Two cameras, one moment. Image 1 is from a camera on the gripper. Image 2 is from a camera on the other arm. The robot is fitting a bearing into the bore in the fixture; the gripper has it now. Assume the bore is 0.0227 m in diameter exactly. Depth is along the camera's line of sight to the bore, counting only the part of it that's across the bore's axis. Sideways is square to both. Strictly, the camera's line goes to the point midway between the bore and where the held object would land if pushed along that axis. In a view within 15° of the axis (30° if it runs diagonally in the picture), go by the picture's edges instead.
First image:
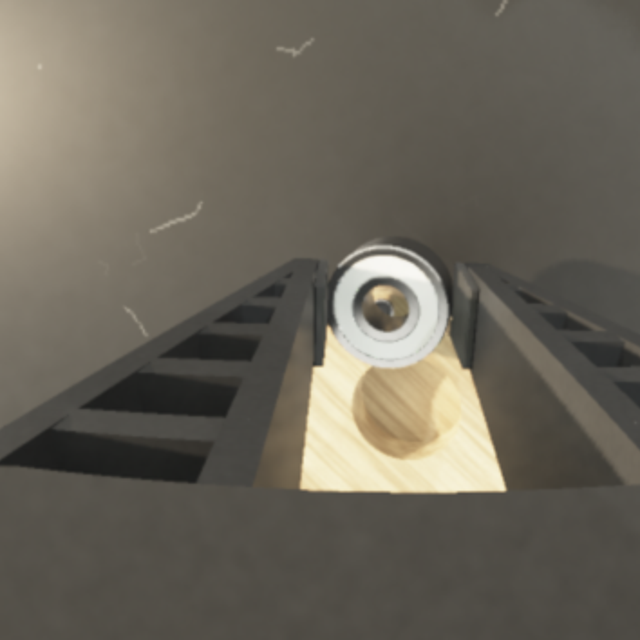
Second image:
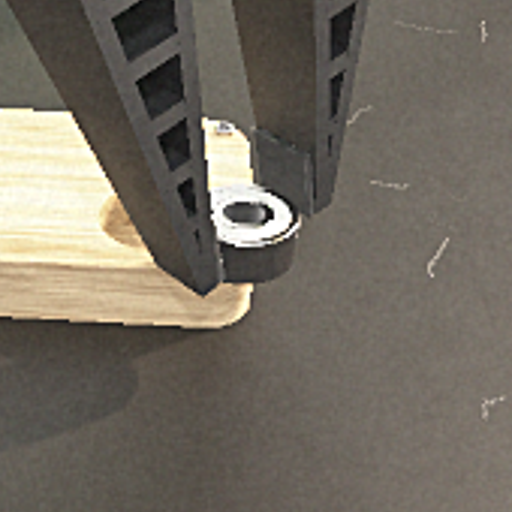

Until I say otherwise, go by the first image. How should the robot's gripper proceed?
Tilt the bearing's tail end 4° towards the camera, pivoting on its leading end. Shift the bearing 13.1 mm right and 20.9 mm away from the camera. Then guide it straight in.
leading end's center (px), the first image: [395, 294]
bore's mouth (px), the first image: [405, 409]
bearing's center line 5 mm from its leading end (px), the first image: [390, 302]
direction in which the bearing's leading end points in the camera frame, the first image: [0.25, -0.27, 0.93]
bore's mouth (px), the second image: [150, 218]
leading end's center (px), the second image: [239, 252]
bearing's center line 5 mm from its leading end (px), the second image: [241, 231]
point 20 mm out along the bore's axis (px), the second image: [158, 136]
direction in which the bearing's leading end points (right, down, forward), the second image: [0.01, 0.73, 0.69]
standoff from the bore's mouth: 5.1 mm
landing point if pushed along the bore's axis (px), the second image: [236, 272]
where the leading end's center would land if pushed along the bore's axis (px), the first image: [400, 289]

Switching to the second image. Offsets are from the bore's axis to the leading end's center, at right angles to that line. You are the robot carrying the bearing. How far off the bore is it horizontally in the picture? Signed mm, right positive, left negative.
+19.3 mm

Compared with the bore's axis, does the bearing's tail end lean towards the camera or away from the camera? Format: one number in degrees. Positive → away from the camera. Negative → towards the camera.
3

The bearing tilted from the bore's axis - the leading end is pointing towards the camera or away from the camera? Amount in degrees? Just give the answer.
3° towards
